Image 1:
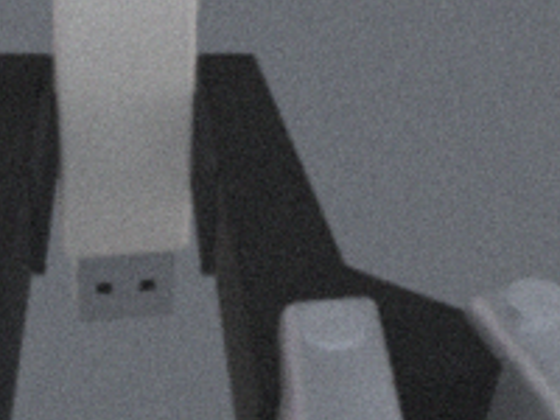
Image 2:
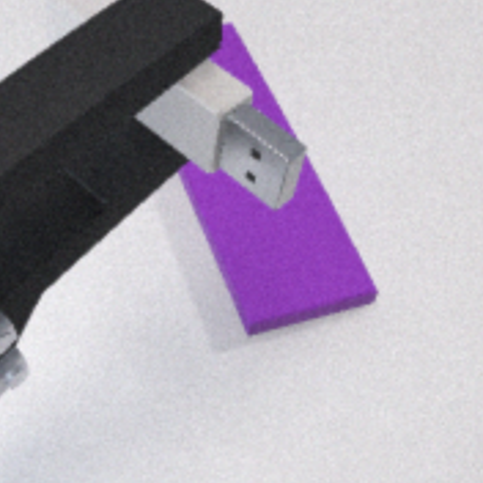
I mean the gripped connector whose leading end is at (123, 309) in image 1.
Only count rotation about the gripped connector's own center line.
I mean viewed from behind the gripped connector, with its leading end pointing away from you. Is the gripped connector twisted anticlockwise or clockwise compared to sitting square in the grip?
anticlockwise

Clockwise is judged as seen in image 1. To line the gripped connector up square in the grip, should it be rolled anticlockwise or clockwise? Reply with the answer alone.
clockwise

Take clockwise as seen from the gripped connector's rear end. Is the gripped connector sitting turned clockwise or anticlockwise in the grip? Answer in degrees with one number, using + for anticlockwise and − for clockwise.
7

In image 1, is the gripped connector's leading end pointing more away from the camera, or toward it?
away
